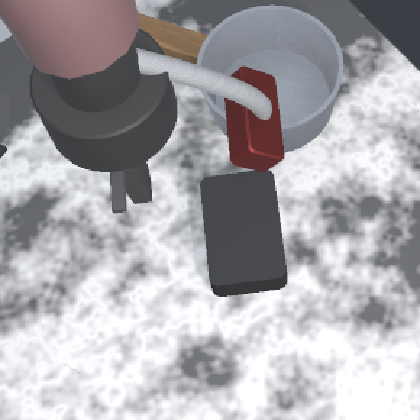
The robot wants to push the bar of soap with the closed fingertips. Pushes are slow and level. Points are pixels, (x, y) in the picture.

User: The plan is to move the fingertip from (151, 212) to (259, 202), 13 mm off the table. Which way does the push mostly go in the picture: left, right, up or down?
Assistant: right

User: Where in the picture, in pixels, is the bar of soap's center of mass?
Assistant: (243, 232)

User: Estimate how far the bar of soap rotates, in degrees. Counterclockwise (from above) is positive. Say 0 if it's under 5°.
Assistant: -38
